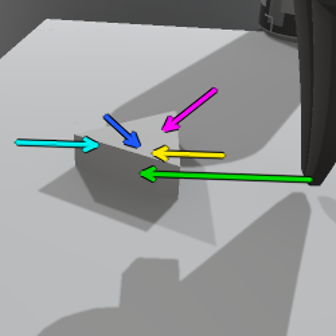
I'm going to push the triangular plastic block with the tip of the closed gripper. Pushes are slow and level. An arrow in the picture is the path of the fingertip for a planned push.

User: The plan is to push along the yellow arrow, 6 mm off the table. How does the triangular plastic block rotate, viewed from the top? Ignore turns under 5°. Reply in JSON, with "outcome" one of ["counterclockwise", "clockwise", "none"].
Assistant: {"outcome": "none"}
